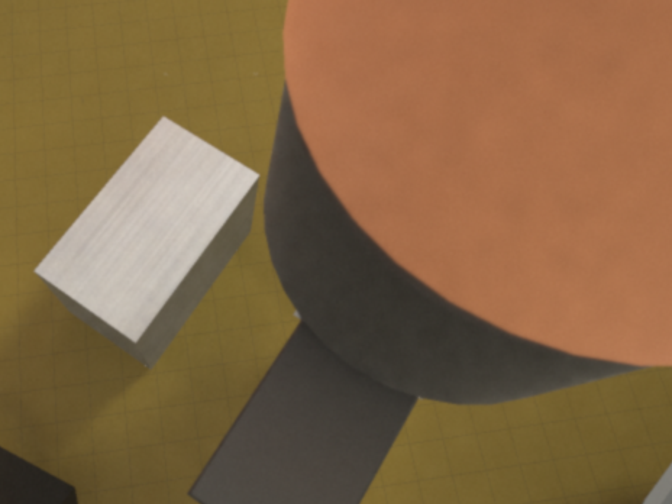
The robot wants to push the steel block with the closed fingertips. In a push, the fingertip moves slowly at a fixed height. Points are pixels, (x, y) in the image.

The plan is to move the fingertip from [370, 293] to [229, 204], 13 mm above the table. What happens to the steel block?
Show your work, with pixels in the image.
In the image, it goes mostly left.
The center of mass is at [157, 248]. Projected to the push's height, it's at [159, 257].
The push's line passes above the center of mass.
Pushing left, above the center of mass, turns it counterclockwise.
Answer: It slides, and turns counterclockwise by about 20° (seen from above).
